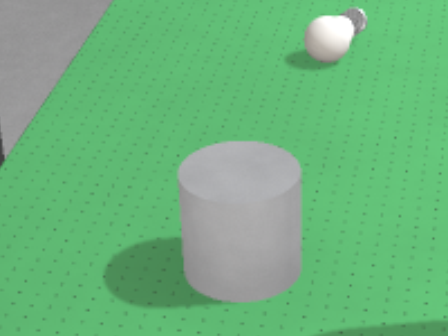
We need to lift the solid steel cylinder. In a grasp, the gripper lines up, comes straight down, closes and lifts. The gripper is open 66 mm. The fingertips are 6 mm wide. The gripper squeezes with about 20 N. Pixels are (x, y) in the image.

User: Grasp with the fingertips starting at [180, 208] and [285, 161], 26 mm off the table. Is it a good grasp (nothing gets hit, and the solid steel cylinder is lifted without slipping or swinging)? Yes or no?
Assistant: No
